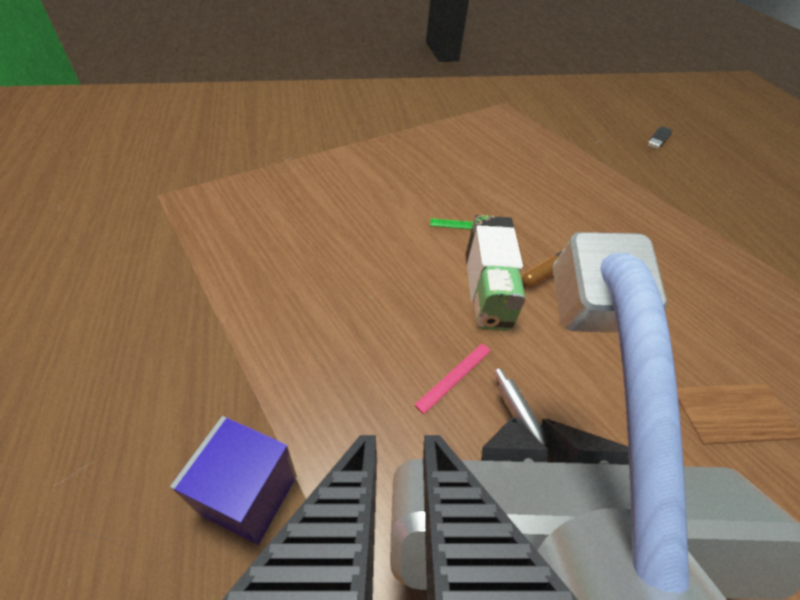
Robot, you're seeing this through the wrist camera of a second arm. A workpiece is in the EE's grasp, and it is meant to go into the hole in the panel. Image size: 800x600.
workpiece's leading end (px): (497, 370)
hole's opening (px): (491, 321)
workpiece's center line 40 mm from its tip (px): (530, 426)
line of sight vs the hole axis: 52 degrees
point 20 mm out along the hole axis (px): (494, 345)
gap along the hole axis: 39.4 mm
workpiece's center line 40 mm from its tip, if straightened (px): (506, 430)
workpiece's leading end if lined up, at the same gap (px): (498, 370)
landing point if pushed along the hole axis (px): (490, 321)

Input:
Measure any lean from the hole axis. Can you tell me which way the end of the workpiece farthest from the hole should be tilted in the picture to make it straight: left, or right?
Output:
Left

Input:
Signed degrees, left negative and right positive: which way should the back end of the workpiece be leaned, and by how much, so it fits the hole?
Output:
-20°
